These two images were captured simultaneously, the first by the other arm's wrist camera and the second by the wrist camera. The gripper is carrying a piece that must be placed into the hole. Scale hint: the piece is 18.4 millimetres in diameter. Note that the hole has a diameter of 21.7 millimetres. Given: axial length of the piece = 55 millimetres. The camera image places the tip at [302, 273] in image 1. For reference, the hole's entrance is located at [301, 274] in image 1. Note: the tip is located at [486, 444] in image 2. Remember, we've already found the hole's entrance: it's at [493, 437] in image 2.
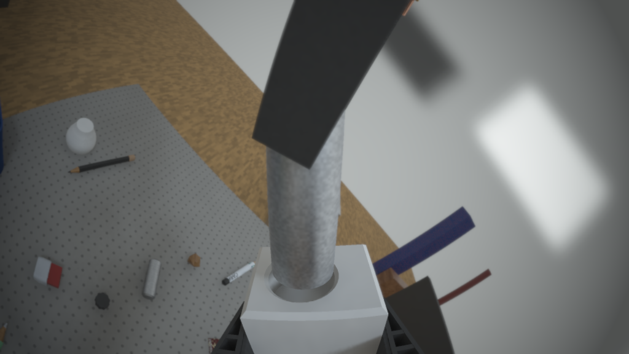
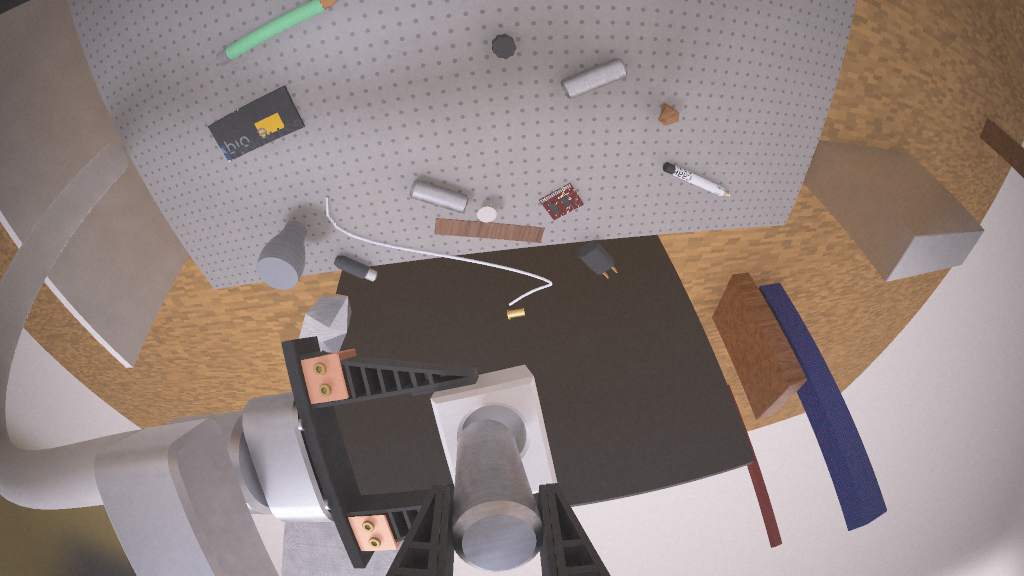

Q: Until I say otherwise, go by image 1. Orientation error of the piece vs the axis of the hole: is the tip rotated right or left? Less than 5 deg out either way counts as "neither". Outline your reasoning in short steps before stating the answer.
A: Tip at [302, 273]
30 mm back along its center line: [303, 180]
If it were straight, that would be at [297, 181]
The difference has a component of 6.9 px right
At about 4.03 px/mm, that's 6.9 / 4.03 = 1.7 mm
Its rear end leans asin(1.7 / 30) = 3° that way, so its tip points left
Answer: neither

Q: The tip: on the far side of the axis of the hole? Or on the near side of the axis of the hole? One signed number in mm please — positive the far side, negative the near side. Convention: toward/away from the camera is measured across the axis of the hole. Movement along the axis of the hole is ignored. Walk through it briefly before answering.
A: Image 1: tip at [302, 273], hole at [301, 274]
Image 2: tip at [486, 444], hole at [493, 437]
Let g be the gap along the axis, d the offset away from image 1's camera, and s the offset to the right in image 1
s ≈ 0.5 mm
In image 1 it looks 0.4 mm out along the axis: 0.73 g + 0.68 d = 0.4
In image 2 it looks -2.6 mm across the axis (right is positive): 0.98 d + 0.22 s = -2.6
Solving: g = 3.1 mm, d = -2.8 mm
Answer: -2.8

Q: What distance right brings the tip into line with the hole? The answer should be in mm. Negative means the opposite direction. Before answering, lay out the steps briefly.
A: Tip at [302, 273], hole at [301, 274]
Gap along the axis ≈ 3.1 mm
Pushed straight in, it lands at [303, 280]
Its miss has a component of 1.5 px right
Scale that way ≈ 3.16 px/mm
Offset = 1.5 / 3.16 = 0.5 mm
Answer: -0.5
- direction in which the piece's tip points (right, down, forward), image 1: [-0.03, 0.95, 0.32]
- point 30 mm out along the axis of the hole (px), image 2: [497, 473]
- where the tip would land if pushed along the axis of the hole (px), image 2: [486, 441]
